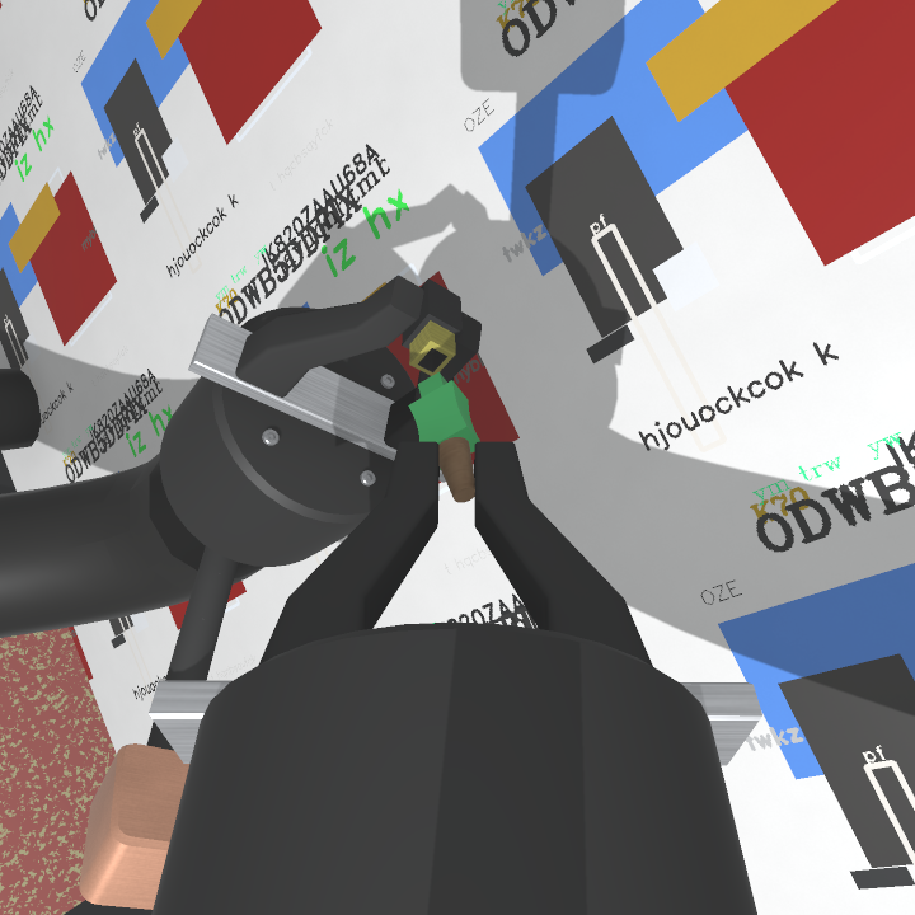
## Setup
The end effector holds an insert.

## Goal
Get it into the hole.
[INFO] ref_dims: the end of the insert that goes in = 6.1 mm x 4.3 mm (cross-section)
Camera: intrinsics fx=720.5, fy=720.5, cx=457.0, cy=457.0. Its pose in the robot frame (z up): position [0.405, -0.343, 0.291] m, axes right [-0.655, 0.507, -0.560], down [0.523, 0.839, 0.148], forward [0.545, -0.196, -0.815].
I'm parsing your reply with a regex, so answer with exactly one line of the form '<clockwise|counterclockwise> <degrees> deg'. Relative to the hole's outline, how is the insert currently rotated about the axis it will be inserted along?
clockwise 25 deg
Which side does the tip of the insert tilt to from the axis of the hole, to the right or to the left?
left
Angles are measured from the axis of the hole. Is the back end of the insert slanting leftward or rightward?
It slants rightward.
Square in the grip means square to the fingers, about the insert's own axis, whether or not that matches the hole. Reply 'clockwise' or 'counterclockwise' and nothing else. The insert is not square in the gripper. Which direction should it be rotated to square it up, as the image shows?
clockwise
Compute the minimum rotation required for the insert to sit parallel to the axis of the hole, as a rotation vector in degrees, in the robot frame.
[6, 5, -7]
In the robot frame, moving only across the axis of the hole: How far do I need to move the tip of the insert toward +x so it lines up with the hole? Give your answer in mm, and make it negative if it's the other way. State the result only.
0.0
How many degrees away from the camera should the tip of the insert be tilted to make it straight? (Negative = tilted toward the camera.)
-3°
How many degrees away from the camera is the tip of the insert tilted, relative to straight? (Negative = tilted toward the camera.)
3°
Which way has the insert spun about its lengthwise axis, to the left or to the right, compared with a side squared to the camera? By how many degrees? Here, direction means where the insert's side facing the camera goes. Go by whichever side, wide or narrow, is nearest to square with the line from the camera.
left, 18 deg
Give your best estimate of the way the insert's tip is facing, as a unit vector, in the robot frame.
[0.15, -0.82, -0.55]
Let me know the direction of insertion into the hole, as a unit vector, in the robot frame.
[0.00, -0.77, -0.64]
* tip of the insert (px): (432, 383)
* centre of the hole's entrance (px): (432, 360)
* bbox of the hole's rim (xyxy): [417, 348, 447, 372]
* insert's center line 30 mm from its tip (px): (457, 470)
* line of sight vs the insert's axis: 40 deg
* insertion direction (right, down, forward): [-0.03, -0.74, 0.67]
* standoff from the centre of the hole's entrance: 8.4 mm
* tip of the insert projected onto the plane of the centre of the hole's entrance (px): (432, 360)
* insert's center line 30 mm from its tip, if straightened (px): (434, 476)
